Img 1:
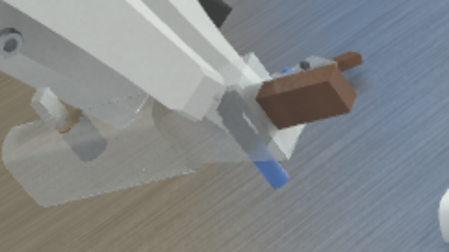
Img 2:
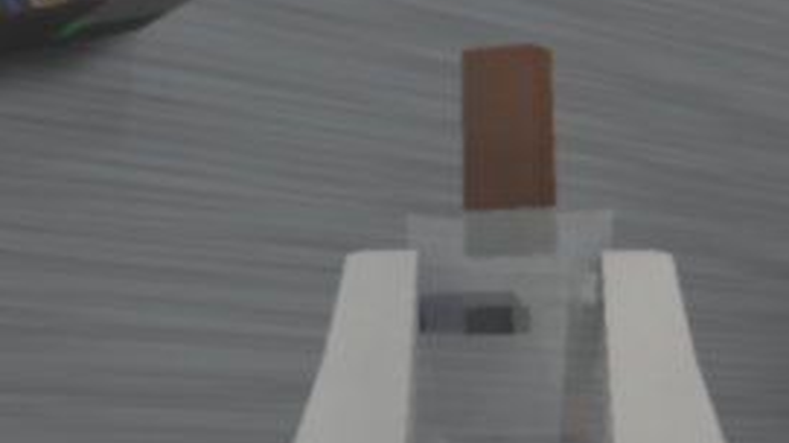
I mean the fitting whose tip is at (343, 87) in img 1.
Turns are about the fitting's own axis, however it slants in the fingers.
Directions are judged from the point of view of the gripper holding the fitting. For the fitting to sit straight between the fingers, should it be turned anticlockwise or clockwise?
Clockwise

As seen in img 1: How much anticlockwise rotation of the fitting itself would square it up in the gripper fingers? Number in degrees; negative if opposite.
25

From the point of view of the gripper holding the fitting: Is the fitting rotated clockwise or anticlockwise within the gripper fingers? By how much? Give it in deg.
Anticlockwise, 25°

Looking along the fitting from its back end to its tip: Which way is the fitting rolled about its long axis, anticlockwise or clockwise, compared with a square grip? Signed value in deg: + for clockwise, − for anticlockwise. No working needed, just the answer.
-25
